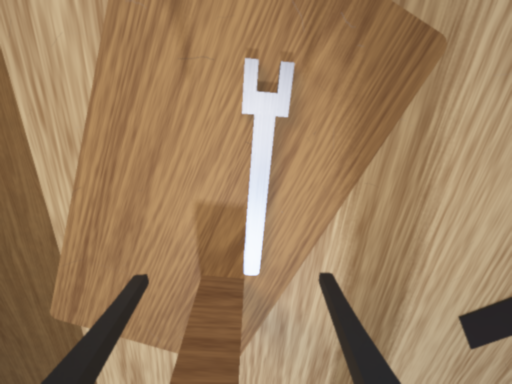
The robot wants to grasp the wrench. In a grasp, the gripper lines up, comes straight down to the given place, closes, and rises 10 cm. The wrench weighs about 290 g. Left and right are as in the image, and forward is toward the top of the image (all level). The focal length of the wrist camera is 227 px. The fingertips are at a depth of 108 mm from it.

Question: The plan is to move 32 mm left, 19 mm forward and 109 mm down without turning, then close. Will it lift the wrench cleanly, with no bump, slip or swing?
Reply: No.

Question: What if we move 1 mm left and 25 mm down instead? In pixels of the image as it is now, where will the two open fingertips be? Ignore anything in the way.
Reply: (165, 246) and (305, 245)

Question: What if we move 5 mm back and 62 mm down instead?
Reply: (185, 222) and (295, 221)

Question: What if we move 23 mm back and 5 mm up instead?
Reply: (152, 322) and (316, 320)

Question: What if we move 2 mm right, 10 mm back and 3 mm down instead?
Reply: (158, 289) and (319, 287)

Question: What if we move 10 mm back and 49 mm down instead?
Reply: (181, 238) and (298, 237)

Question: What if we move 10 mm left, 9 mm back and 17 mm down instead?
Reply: (145, 268) and (291, 267)

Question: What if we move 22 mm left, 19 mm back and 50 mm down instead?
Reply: (152, 248) and (267, 247)

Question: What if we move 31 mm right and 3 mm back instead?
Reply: (214, 282) and (382, 280)
